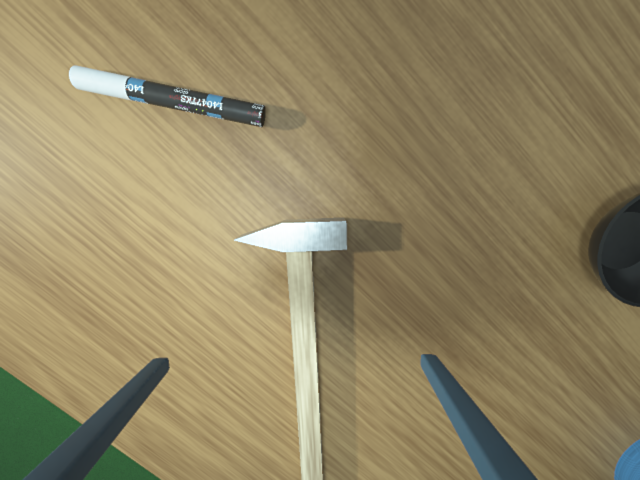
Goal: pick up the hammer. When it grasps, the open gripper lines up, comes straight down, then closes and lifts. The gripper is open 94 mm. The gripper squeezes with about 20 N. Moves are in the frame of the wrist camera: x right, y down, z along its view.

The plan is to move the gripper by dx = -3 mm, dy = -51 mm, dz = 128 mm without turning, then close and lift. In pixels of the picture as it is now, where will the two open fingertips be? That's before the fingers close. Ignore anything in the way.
(248, 233) and (362, 232)

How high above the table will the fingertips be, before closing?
11 mm

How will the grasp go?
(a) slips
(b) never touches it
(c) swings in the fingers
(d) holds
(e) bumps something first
e

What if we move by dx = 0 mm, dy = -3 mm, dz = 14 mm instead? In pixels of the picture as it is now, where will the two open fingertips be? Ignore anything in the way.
(186, 341) and (409, 338)

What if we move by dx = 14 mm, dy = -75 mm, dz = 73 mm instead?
(252, 194) and (401, 192)

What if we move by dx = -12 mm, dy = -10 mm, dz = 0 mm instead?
(138, 337) and (389, 333)

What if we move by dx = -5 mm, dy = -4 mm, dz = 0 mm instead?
(155, 353) and (407, 349)

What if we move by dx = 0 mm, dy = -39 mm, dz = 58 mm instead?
(222, 252) and (385, 250)

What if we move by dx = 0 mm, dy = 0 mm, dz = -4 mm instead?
(163, 368) and (424, 364)

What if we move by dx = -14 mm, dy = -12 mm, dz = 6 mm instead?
(141, 327) and (379, 324)

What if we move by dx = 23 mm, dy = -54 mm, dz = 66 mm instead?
(264, 226) and (419, 224)
